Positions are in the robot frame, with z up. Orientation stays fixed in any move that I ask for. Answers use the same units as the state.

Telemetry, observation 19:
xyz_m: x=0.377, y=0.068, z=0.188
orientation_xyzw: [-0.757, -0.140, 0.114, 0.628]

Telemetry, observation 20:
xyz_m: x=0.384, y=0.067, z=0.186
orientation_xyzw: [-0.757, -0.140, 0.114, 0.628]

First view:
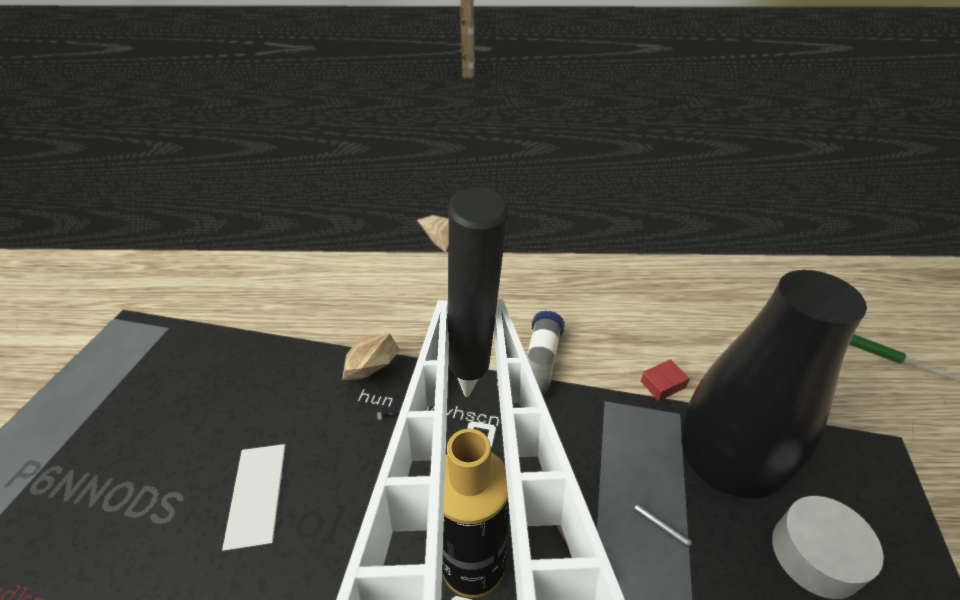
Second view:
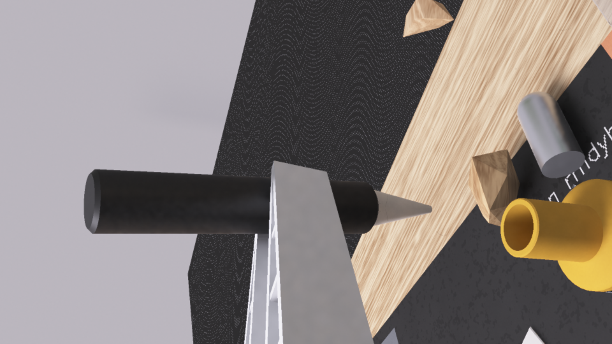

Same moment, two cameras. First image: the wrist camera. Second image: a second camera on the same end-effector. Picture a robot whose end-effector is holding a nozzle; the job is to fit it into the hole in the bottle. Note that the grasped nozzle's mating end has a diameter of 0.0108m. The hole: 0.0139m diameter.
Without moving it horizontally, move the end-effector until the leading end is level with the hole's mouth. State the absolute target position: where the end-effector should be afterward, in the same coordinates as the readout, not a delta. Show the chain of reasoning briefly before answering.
Now at x=0.384, y=0.067, z=0.186
Move by x=0.000, y=0.000, z=-0.028
x: 0.384 + 0.000 = 0.384
y: 0.067 + 0.000 = 0.067
z: 0.186 - 0.028 = 0.158
Answer: x=0.384, y=0.067, z=0.158

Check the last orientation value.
[-0.757, -0.140, 0.114, 0.628]

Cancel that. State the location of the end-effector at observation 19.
x=0.377, y=0.068, z=0.188
